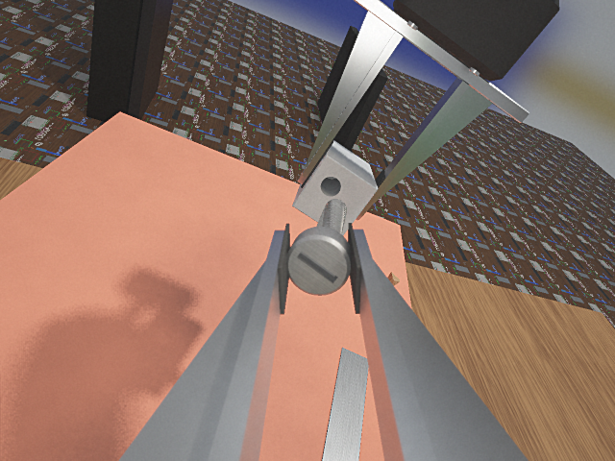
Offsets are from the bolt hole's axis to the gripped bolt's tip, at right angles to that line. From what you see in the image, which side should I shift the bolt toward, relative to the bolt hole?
The left
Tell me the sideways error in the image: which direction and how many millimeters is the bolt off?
Right, 2.9 mm
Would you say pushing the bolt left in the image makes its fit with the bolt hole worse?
No
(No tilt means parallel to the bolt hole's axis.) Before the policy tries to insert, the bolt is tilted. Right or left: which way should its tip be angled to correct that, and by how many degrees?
Left, 4 degrees
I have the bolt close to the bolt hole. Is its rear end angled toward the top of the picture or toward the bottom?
Top
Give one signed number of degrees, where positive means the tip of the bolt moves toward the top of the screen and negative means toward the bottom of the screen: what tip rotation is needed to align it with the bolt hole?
3
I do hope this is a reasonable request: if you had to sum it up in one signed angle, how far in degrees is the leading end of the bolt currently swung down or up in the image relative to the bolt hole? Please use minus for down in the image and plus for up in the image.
-3°
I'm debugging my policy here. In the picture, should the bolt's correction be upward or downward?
Upward
